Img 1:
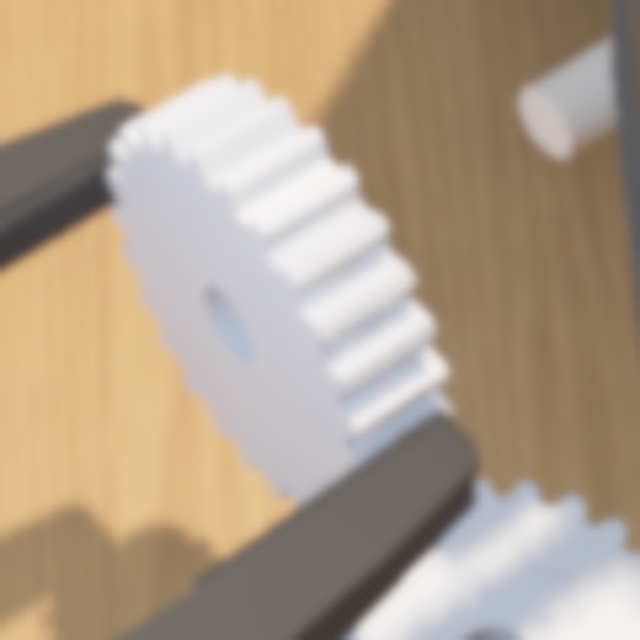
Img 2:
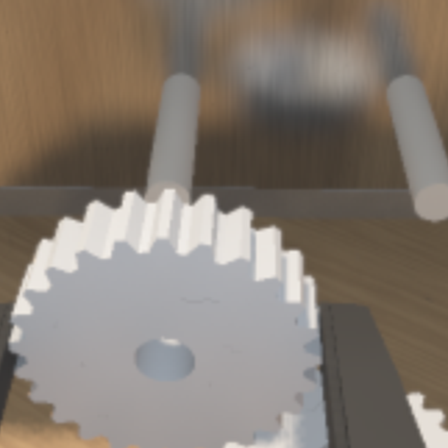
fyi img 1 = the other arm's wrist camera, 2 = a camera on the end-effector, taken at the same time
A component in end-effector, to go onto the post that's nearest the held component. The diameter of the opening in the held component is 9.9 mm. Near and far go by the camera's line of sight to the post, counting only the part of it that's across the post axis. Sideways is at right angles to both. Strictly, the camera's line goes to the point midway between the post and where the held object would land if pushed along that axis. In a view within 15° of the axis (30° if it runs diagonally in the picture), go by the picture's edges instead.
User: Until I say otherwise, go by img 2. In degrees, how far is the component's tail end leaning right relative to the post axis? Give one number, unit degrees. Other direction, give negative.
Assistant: -1

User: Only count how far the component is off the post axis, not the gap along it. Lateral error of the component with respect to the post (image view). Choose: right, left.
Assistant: Right

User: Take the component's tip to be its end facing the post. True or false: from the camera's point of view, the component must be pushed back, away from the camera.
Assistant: True

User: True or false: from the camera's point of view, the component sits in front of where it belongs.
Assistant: True
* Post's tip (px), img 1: (545,123)
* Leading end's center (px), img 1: (315,273)
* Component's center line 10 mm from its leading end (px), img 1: (245,315)
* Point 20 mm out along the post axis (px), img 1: (421,200)
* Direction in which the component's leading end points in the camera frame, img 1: [0.80, -0.39, 0.46]
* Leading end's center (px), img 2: (171,309)
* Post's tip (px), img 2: (167,200)
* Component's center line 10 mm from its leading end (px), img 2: (166,350)
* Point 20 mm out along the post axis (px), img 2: (159,260)
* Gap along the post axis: 39.2 mm
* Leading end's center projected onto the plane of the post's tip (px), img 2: (184,180)
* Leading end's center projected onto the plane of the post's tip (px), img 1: (568,114)
